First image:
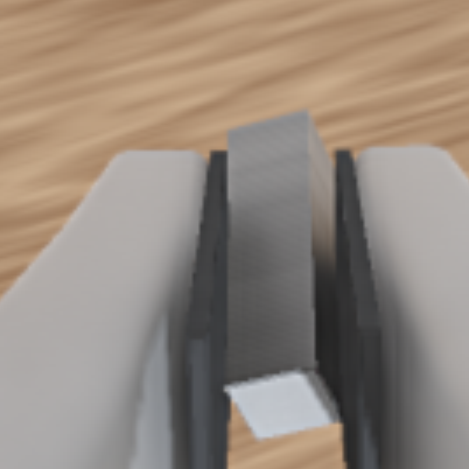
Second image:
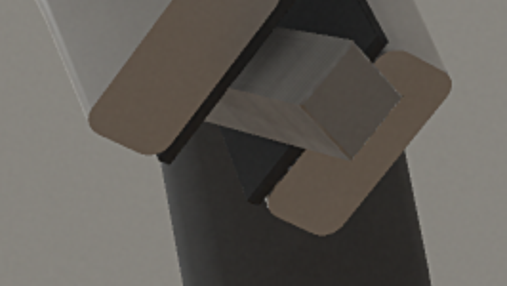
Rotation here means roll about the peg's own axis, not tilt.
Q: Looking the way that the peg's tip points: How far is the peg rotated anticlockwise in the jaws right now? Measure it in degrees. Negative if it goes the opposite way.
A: 19
